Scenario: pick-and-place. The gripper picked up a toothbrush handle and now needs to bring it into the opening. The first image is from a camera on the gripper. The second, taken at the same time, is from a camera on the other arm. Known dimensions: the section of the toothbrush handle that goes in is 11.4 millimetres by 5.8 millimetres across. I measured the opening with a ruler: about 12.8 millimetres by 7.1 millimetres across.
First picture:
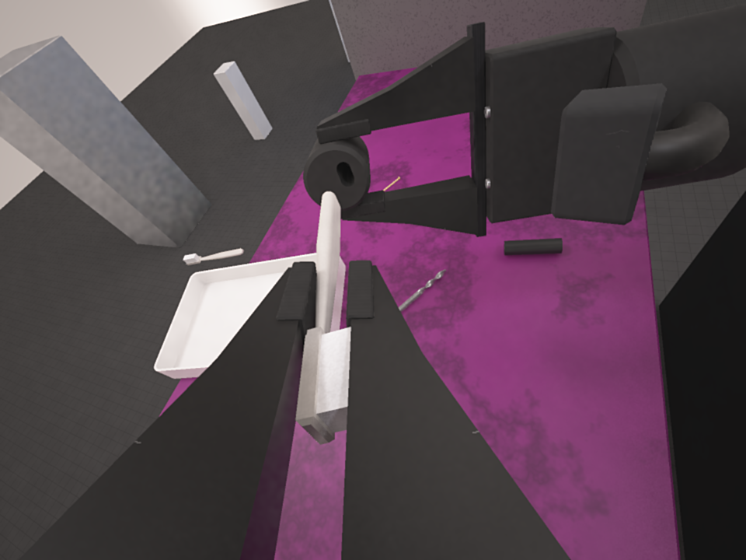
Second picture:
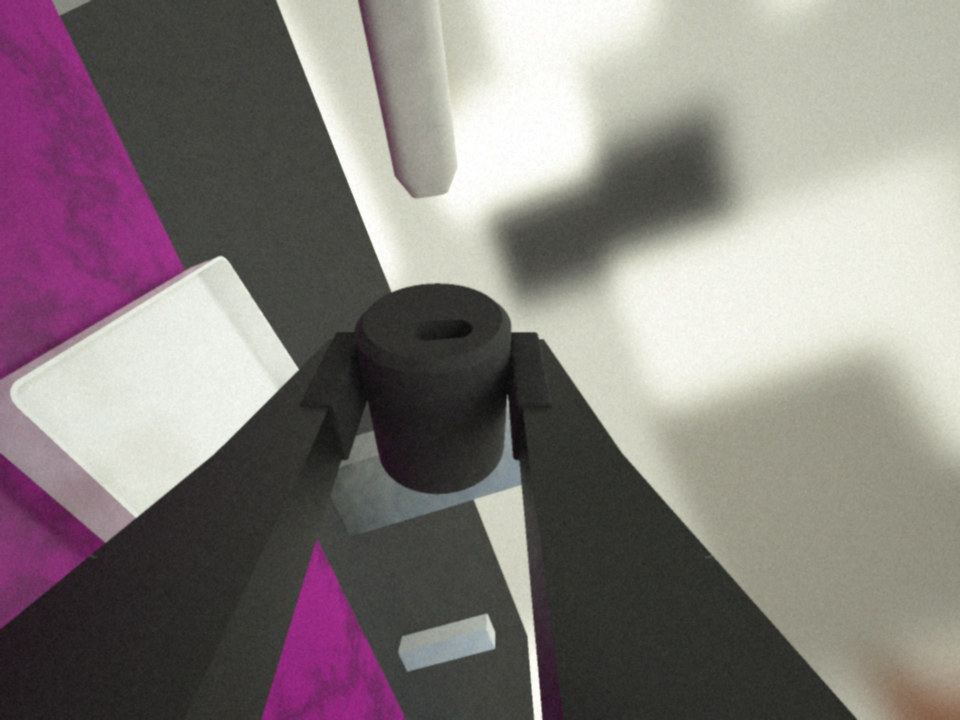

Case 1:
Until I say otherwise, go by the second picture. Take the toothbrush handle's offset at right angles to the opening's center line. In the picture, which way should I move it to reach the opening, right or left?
right
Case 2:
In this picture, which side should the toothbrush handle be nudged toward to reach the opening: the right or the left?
It should be nudged toward the right.
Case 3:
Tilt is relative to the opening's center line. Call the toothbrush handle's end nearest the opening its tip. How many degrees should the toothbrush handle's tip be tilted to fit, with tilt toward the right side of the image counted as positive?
-6.0°
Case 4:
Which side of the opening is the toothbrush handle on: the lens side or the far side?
the far side
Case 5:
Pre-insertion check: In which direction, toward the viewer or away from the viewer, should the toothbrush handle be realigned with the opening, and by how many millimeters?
Toward the viewer, 5.7 mm
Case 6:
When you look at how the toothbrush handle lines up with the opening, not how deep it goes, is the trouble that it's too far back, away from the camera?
Yes
